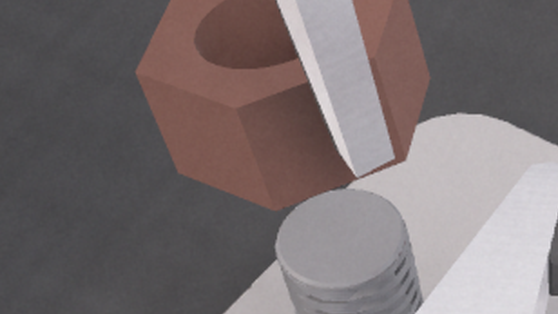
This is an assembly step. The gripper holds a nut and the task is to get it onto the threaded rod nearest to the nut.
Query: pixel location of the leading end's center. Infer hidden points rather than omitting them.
x=307, y=126
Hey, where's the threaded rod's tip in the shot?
x=340, y=235
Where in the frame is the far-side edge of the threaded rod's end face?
x=327, y=191
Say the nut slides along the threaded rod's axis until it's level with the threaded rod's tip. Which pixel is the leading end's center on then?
x=337, y=230
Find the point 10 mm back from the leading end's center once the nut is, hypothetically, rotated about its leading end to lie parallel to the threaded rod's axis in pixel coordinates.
x=288, y=61
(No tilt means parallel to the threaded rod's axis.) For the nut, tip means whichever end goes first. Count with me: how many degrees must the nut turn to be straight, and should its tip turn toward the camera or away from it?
11 degrees, away from the camera.
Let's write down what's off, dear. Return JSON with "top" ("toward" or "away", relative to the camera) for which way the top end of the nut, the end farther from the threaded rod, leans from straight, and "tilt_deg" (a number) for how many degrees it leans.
{"top": "away", "tilt_deg": 11}
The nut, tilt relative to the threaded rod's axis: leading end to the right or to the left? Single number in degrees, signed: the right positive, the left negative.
+3
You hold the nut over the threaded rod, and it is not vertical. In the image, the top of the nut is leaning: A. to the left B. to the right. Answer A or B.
A
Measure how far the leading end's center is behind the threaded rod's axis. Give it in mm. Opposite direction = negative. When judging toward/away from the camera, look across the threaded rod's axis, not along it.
+0.9
